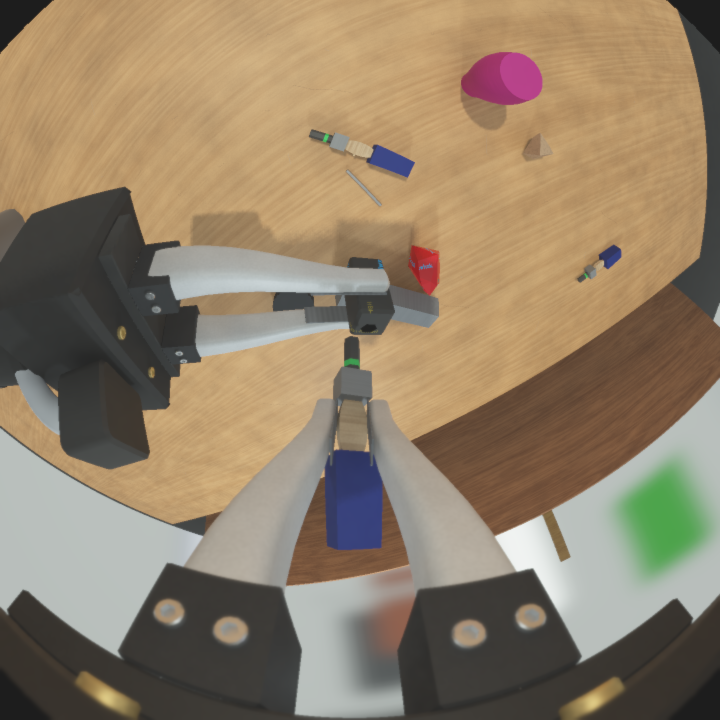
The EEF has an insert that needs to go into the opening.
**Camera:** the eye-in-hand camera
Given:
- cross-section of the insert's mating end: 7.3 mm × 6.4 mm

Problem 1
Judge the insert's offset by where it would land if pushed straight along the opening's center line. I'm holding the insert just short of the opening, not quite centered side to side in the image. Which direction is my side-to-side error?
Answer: Leftward.

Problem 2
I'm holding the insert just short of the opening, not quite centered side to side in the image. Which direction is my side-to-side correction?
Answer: Rightward.

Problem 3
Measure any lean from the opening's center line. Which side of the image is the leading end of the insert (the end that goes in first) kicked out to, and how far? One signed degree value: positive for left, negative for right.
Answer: -7°

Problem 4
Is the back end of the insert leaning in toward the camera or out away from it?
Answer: toward
